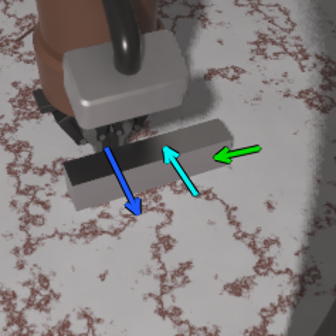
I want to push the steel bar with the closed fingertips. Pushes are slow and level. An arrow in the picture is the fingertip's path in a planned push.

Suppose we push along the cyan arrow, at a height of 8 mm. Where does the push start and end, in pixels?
From (195, 194) to (165, 149)

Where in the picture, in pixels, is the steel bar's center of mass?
(148, 164)

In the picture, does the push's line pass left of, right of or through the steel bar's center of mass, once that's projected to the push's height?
Right of it

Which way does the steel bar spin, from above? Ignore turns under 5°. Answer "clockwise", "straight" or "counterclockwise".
counterclockwise
